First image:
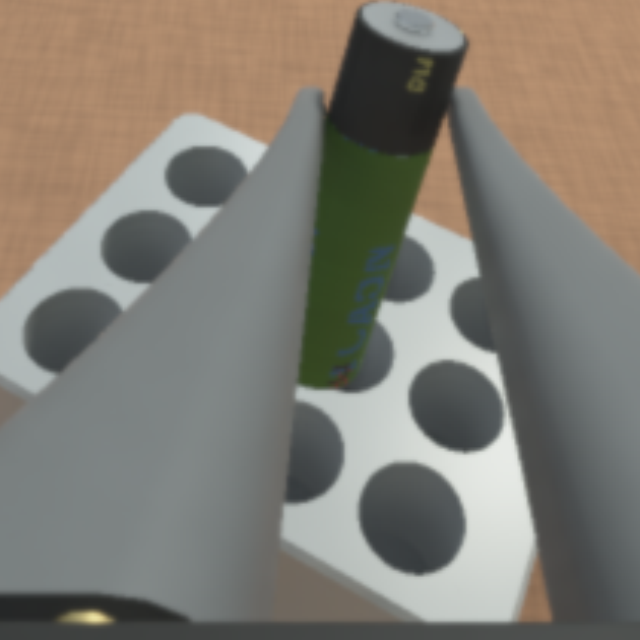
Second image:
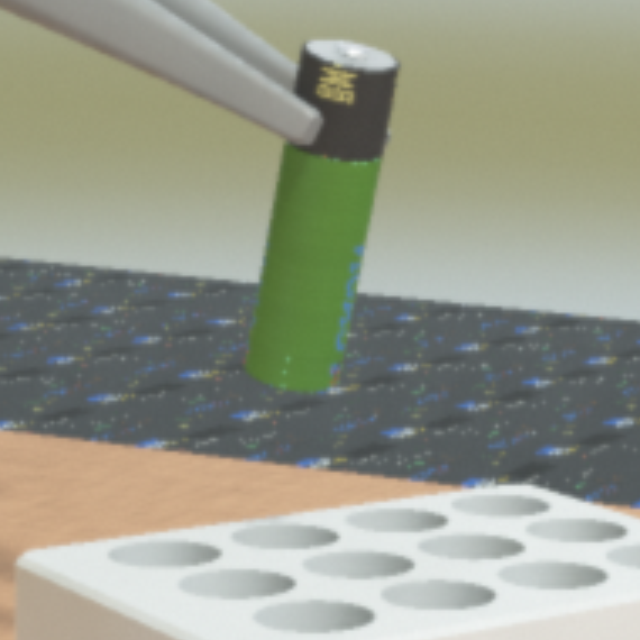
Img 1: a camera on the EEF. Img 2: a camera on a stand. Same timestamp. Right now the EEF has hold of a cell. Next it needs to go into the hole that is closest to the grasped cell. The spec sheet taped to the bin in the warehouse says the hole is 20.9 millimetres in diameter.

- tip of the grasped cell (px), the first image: (310, 351)
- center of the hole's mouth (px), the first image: (292, 449)
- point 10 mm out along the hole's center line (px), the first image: (299, 421)
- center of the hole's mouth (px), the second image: (285, 536)
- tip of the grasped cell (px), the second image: (291, 373)
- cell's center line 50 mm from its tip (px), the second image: (337, 130)
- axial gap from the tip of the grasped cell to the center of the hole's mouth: 32.1 mm
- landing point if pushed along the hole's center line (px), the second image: (288, 535)
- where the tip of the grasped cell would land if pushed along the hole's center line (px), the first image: (286, 449)
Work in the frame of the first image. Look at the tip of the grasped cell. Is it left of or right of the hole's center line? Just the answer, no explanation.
left
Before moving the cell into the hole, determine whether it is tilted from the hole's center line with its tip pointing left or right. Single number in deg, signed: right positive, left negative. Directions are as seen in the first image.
-3
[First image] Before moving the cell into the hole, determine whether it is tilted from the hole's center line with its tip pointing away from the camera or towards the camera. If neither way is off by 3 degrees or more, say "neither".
towards
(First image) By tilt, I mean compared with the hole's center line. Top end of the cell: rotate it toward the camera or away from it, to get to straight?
Toward
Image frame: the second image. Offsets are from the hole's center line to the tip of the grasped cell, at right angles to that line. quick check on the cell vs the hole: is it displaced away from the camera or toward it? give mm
away from the camera, 1.0 mm
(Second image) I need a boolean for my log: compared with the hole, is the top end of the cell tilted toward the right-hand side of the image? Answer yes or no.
yes
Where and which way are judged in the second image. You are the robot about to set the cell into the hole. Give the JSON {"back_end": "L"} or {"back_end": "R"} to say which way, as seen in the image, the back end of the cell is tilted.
{"back_end": "R"}
